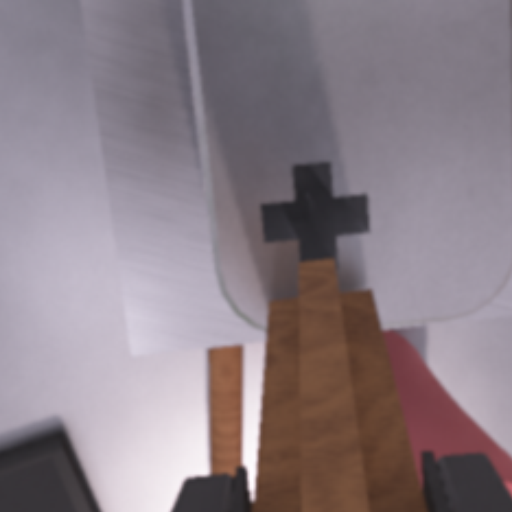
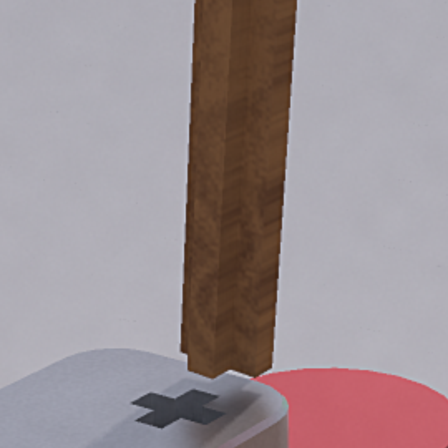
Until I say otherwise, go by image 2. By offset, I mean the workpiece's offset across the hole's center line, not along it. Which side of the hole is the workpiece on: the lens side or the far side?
the far side
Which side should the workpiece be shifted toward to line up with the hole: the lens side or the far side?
the lens side
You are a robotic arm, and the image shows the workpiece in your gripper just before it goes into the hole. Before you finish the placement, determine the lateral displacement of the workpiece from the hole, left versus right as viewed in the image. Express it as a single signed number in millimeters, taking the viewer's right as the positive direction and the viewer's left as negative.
+7.5 mm
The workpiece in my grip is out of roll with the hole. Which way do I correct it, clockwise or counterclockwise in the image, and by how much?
Clockwise, by 2°.
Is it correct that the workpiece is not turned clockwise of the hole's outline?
Yes
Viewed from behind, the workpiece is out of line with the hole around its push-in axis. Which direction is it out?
Counterclockwise
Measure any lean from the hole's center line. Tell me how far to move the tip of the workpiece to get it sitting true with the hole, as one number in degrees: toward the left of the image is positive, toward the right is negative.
-4°
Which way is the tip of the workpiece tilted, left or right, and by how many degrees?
Left, 4 degrees
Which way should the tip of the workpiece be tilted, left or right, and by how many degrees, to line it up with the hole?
Right, 4 degrees
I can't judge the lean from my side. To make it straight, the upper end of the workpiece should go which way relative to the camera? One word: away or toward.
away
